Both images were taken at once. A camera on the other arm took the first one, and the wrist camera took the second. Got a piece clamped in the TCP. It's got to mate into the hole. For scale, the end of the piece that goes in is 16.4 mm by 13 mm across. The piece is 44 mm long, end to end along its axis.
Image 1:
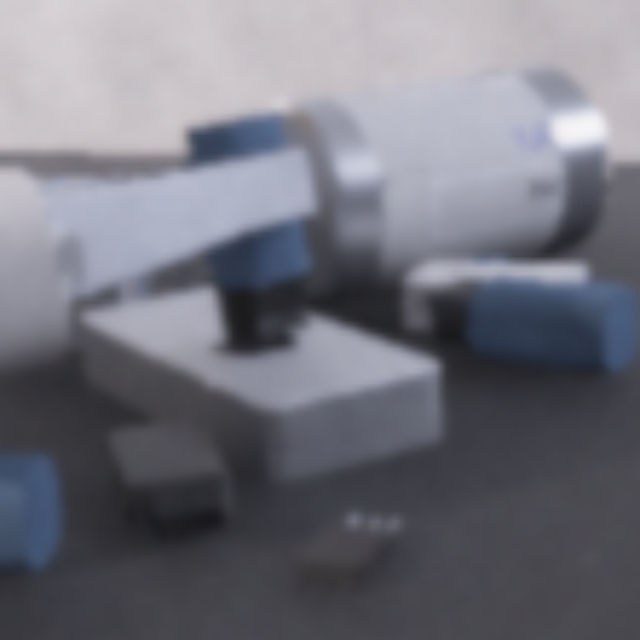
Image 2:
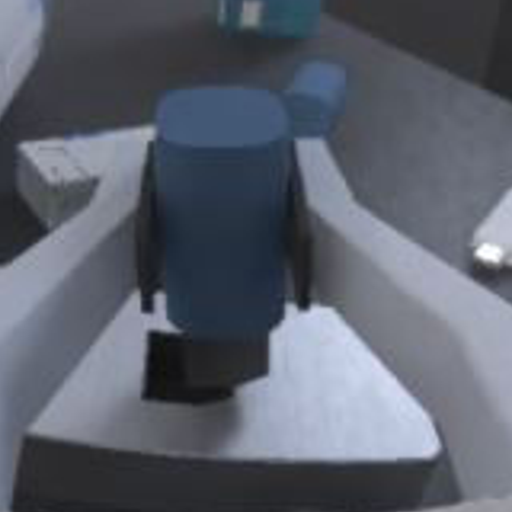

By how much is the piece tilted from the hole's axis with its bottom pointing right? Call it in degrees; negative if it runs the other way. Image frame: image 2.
8
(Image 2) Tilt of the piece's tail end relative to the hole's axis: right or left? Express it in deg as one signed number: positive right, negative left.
-8
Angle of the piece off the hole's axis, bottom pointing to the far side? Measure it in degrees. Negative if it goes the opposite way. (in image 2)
4
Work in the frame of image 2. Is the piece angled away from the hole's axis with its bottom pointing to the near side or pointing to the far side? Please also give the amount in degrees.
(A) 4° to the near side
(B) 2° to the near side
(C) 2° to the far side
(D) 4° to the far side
D
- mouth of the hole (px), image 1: (258, 345)
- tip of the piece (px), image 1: (272, 332)
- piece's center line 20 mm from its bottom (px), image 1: (253, 237)
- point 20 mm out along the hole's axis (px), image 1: (250, 252)
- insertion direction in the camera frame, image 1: [0.07, 0.96, 0.27]
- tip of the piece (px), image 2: (227, 352)
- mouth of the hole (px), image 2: (188, 367)
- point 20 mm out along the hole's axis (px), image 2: (200, 273)
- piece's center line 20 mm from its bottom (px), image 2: (224, 258)
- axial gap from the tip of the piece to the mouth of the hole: 3.9 mm
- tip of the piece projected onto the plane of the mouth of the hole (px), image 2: (225, 369)
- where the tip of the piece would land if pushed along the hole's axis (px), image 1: (273, 350)
